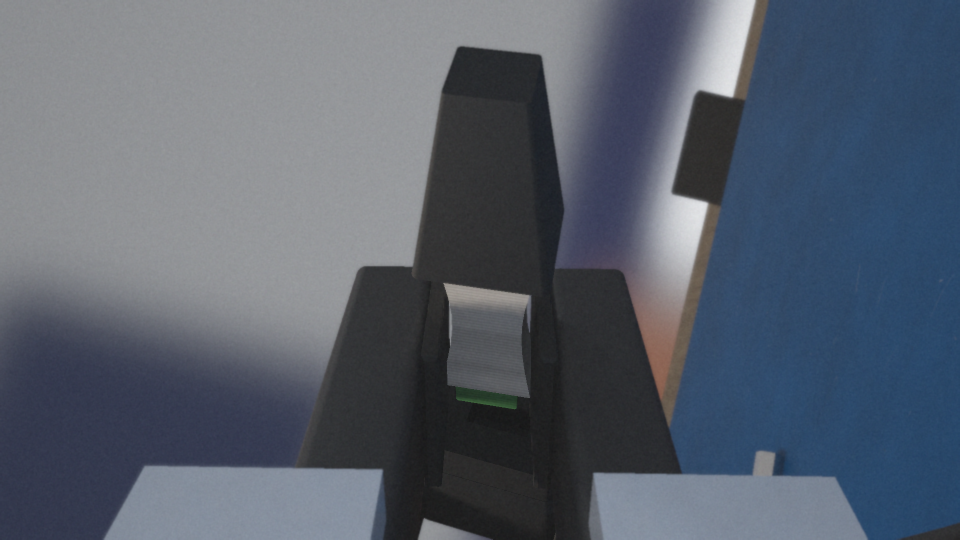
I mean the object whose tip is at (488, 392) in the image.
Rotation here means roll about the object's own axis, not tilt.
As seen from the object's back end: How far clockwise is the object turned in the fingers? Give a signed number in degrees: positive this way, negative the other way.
10
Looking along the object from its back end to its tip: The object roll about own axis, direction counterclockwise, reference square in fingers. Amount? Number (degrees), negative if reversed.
-10
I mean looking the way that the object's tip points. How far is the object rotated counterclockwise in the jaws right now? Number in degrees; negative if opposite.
-10
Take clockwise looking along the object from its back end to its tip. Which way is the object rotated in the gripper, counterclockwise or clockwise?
Clockwise
